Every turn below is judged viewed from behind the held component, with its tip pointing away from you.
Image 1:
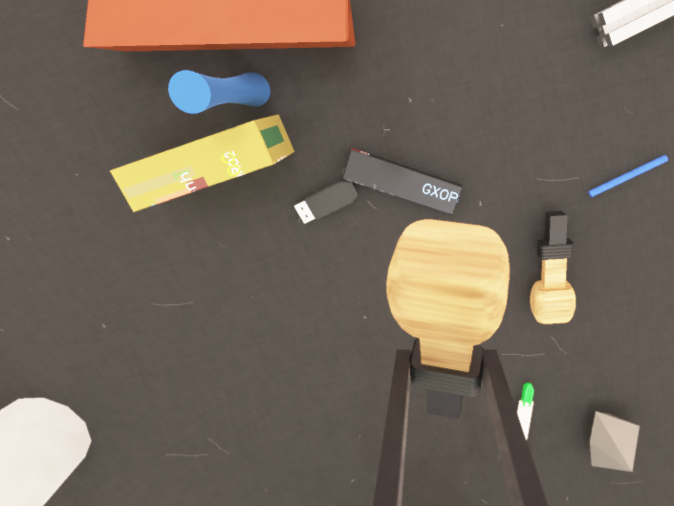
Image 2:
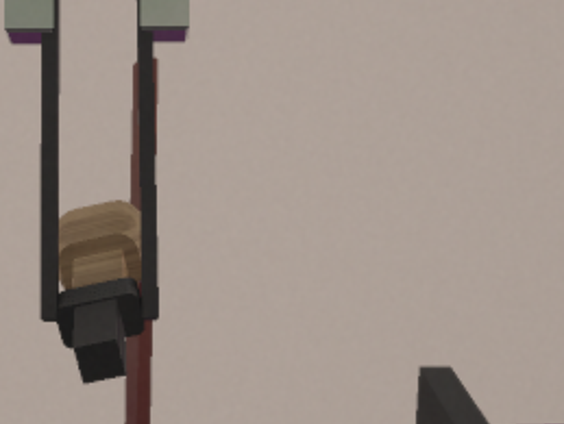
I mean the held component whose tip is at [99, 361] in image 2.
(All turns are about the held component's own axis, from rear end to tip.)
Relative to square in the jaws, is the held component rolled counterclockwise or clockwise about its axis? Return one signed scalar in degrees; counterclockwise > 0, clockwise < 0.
-12
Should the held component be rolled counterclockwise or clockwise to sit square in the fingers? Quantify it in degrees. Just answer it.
counterclockwise, 12 degrees
